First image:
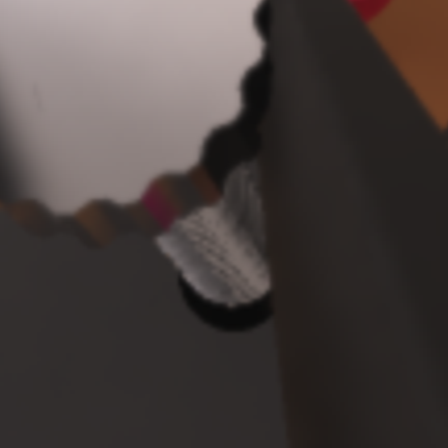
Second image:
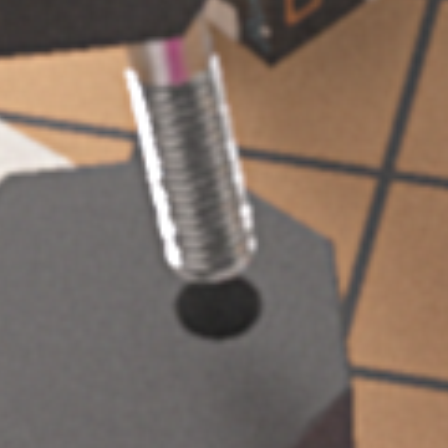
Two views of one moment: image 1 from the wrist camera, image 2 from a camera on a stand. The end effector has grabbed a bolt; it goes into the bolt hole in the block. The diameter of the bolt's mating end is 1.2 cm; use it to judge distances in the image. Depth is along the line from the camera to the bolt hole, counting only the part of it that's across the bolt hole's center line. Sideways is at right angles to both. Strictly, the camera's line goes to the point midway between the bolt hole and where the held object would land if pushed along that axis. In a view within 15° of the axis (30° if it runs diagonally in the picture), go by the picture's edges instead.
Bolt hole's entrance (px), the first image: [231, 275]
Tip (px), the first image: [233, 251]
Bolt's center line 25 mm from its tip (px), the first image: [187, 184]
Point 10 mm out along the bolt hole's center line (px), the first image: [239, 252]
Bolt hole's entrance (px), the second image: [218, 306]
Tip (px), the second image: [213, 257]
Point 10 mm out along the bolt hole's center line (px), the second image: [215, 260]
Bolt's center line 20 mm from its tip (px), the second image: [188, 141]
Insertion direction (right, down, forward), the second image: [0.02, 0.56, 0.83]
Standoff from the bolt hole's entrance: 9.8 mm
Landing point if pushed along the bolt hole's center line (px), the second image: [217, 302]
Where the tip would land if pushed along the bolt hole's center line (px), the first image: [225, 274]
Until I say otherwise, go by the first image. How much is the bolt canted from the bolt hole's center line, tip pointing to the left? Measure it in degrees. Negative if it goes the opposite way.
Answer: -14
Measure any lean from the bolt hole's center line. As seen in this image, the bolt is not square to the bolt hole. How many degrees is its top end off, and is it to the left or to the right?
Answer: 14 degrees, to the left
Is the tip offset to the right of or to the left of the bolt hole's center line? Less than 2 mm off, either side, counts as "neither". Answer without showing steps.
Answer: neither
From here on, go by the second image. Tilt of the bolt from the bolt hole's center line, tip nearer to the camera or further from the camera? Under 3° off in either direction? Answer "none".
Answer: Nearer
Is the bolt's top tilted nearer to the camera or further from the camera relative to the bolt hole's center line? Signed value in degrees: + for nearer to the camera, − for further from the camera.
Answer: -14
